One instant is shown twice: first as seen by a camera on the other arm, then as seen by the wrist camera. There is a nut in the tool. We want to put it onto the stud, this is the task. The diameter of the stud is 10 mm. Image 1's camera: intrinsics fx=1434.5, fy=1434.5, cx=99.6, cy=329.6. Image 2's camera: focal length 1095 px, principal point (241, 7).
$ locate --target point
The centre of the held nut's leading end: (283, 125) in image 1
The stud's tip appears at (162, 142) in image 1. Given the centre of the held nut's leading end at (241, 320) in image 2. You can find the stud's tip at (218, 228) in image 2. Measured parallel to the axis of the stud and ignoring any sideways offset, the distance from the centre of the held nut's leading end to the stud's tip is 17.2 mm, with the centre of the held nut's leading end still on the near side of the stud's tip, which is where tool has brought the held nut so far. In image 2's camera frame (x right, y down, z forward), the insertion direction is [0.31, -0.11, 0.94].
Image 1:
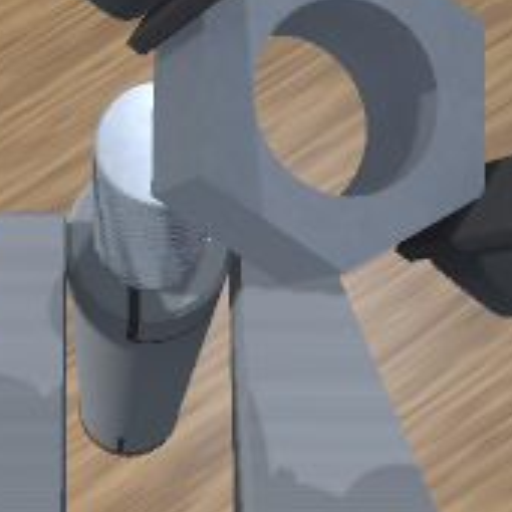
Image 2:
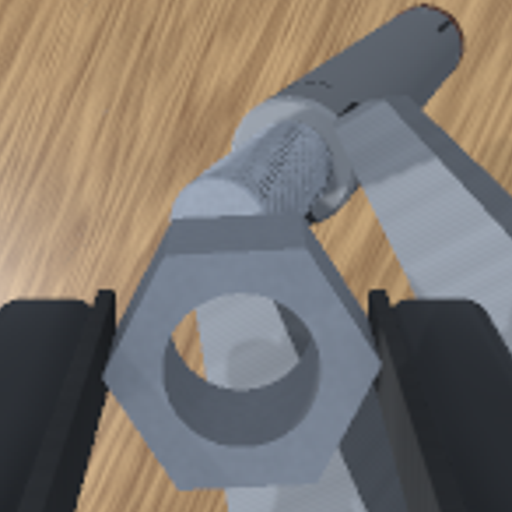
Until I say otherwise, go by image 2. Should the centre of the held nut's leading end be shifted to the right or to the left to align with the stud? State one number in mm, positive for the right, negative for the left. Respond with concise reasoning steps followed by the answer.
Leading end at (241, 320), stud at (218, 228)
Gap along the axis ≈ 17.2 mm
Pushed straight on, it lands at (303, 247)
Its miss has a component of 85.4 px to the right
Scale that way ≈ 10.73 px/mm
Offset = 85.4 / 10.73 = 8.0 mm
Answer: -8.0
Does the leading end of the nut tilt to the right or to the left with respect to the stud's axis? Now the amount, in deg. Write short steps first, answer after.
Leading end at (241, 320)
10 mm back along its center line: (241, 381)
If it were straight, that would be at (193, 379)
The difference has a component of 46.3 px to the right
At about 14.72 px/mm, that's 46.3 / 14.72 = 3.1 mm
Its back end leans asin(3.1 / 10) = 18° that way, so its leading end points to the left
Answer: 18 degrees left
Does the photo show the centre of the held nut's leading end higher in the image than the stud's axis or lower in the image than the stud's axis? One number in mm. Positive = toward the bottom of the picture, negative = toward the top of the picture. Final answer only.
0.8
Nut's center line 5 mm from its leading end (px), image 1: (319, 109)
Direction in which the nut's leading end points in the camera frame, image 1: [-0.27, 0.04, 0.96]
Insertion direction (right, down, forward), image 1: [0.00, 0.21, 0.98]
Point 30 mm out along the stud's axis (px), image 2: (62, 367)
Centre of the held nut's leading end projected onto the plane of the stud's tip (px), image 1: (252, 211)
